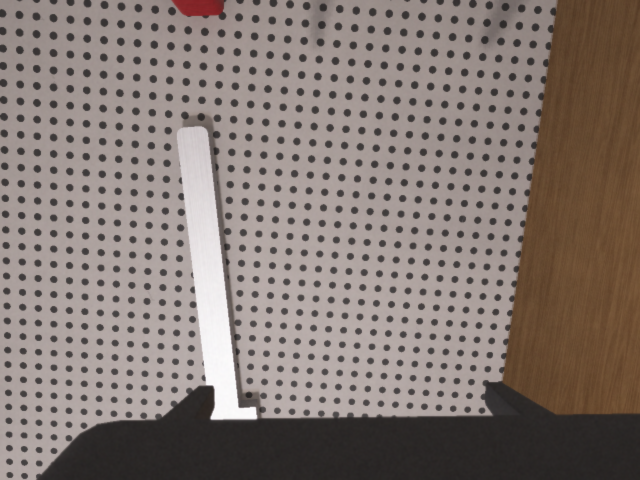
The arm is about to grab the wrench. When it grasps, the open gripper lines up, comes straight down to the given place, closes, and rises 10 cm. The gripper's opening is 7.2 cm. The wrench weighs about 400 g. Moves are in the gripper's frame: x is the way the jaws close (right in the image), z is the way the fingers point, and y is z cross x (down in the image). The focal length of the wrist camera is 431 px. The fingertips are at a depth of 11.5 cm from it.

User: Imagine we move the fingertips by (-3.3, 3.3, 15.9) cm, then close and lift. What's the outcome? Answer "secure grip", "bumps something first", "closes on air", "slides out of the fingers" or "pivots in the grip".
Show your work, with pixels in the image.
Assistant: Open fingertips: (219, 322) and (332, 321)
Their height above the table: 0.8 cm
Way in: a finger hits the wrench at (218, 320).
Answer: bumps something first

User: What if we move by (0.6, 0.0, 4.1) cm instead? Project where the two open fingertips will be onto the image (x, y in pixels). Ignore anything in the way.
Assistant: (257, 340) and (456, 338)

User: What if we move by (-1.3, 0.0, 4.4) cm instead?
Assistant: (207, 336) and (403, 335)

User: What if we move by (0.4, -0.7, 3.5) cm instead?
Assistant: (249, 326) and (457, 324)
